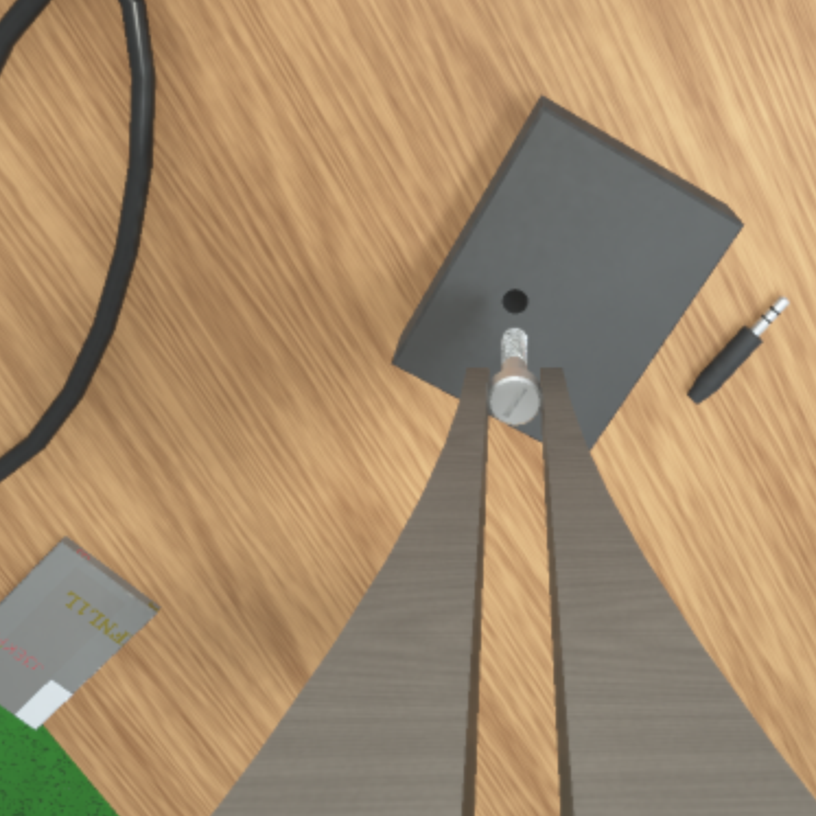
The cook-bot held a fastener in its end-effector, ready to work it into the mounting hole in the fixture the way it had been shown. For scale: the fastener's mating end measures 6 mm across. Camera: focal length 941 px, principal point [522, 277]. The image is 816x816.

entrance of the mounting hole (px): [515, 301]
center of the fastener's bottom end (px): [514, 338]
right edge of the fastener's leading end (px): [526, 338]
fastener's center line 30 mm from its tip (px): [514, 395]
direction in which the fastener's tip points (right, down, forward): [-0.01, -0.34, 0.94]
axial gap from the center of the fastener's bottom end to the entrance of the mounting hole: 0.0279 m
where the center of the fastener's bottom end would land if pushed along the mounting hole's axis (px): [515, 299]
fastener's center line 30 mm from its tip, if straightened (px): [513, 391]
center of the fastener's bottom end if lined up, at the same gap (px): [514, 340]

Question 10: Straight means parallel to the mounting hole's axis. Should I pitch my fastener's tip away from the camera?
Yes.

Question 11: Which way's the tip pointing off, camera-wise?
Toward the camera.

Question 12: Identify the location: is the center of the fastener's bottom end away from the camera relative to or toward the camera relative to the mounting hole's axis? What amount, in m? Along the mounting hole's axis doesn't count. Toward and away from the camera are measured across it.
toward, 0.0005 m
